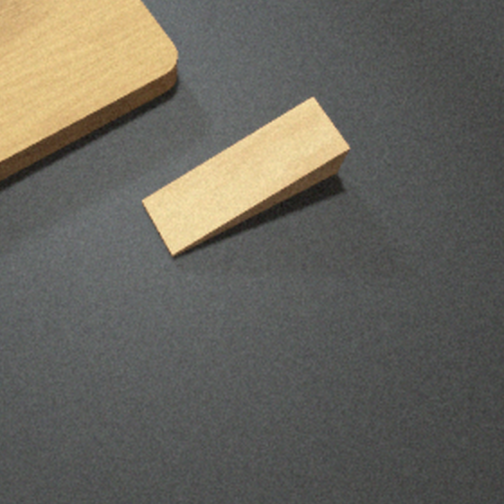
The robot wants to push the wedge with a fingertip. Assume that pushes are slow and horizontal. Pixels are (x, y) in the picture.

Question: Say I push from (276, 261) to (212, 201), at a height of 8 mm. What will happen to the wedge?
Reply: It slides, and turns clockwise by about 30° (seen from above).
